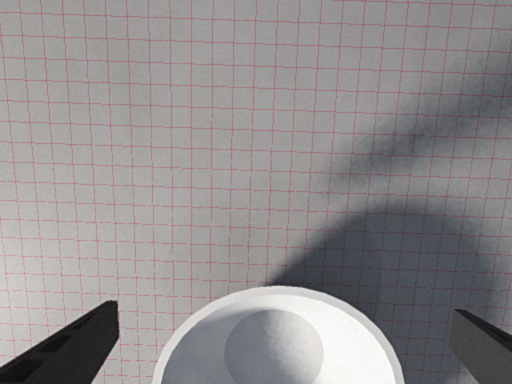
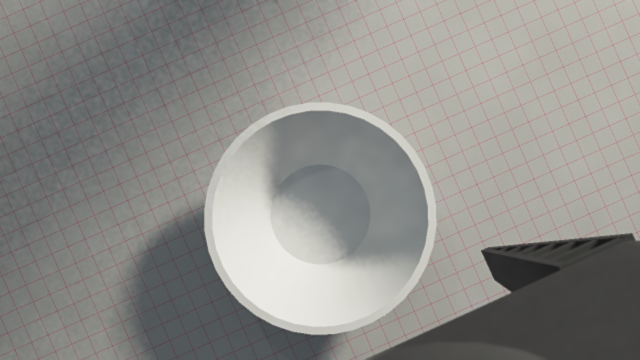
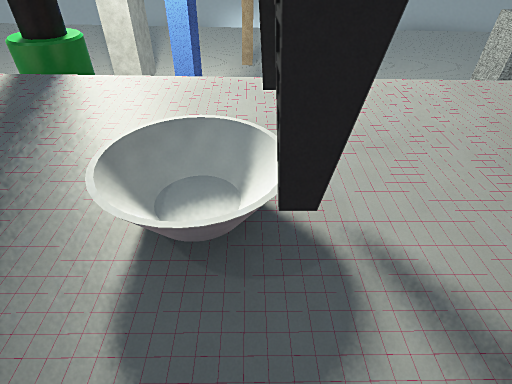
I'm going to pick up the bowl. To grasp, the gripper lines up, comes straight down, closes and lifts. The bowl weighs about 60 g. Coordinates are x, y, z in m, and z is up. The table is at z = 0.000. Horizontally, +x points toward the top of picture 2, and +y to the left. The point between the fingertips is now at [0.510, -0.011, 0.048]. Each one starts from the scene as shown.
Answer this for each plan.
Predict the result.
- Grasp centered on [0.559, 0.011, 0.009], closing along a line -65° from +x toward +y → It's held firmly, and lifts cleanly.
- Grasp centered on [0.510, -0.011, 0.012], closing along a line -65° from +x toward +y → It slips out as the fingers close.
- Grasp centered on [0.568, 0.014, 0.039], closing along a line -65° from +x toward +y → The fingers miss it, and close on air.
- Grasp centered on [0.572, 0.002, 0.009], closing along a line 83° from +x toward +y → It's held firmly, and lifts cleanly.
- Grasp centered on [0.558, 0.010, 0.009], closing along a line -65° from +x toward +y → It's held firmly, and lifts cleanly.
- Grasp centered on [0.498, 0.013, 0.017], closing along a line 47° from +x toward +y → A finger hits the bowl on the way in.
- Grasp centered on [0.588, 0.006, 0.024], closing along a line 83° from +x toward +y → It slips out as the fingers close.
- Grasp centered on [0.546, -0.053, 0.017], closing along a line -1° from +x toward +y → The fingers miss it, and close on air.
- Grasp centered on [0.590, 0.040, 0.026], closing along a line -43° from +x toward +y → It slips out as the fingers close.
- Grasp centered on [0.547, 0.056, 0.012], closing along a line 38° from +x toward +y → A finger hits the bowl on the way in.
